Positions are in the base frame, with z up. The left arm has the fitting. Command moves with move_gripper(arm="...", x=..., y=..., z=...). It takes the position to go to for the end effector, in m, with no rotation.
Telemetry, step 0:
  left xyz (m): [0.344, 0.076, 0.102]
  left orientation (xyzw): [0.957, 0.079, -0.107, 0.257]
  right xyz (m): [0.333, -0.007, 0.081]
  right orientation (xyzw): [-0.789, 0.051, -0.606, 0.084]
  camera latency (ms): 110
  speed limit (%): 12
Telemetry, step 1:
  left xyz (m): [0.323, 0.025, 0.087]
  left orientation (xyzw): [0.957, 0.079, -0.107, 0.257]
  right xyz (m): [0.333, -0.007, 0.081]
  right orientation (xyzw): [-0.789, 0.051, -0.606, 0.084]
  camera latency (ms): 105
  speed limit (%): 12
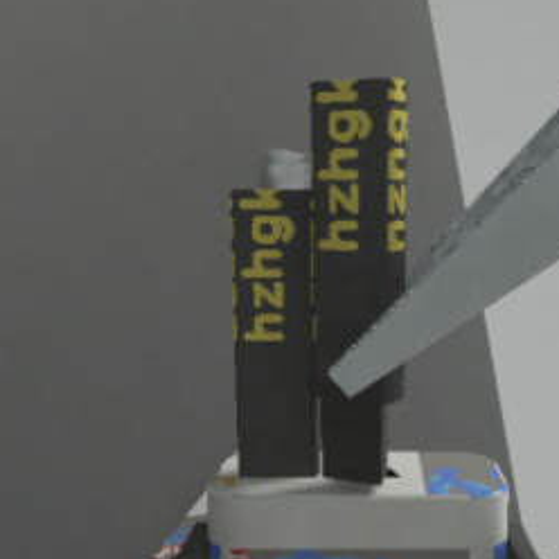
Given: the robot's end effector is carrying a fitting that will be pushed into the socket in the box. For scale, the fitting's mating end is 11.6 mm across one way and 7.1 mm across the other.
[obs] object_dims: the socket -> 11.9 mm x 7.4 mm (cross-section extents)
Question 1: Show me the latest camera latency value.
105 ms
